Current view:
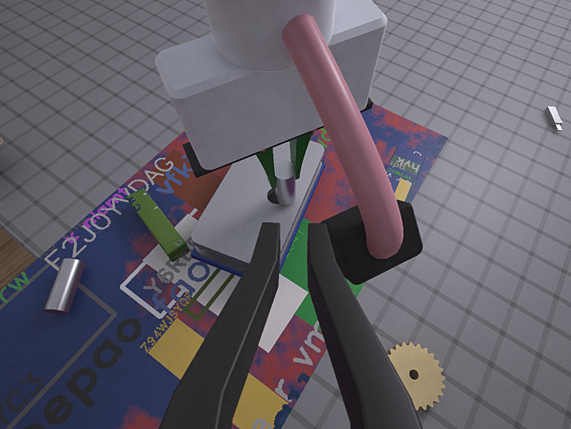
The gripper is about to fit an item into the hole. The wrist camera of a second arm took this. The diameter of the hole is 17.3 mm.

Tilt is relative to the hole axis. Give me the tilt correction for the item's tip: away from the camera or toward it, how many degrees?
Toward the camera, 5.6°
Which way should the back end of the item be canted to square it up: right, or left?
It should be canted right.
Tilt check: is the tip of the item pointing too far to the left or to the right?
right
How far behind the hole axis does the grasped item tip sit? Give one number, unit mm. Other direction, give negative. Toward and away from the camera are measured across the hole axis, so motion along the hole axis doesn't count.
-1.8
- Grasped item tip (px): [285, 196]
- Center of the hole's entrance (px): [277, 195]
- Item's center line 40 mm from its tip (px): [284, 170]
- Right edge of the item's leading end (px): [295, 196]
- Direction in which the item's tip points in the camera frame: [0.03, 0.43, 0.90]
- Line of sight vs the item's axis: 28.5°
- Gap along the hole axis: 2.5 mm
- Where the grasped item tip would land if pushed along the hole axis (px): [285, 197]
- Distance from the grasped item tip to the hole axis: 7.9 mm
